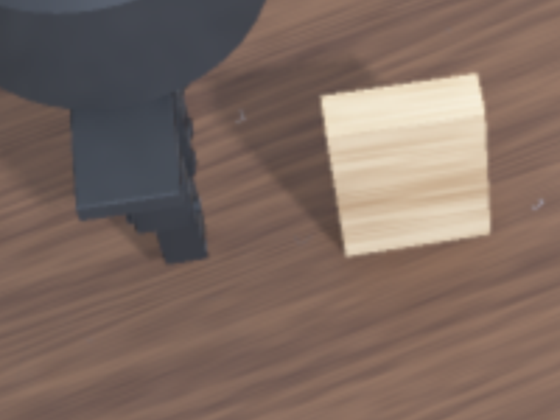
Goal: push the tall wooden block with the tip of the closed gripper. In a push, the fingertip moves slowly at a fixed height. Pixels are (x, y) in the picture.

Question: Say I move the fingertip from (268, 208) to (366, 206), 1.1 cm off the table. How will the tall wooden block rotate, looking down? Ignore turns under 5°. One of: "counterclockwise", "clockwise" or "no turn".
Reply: no turn

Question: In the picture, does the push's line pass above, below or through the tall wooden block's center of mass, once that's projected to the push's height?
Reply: Through it

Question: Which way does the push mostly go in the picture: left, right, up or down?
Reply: right
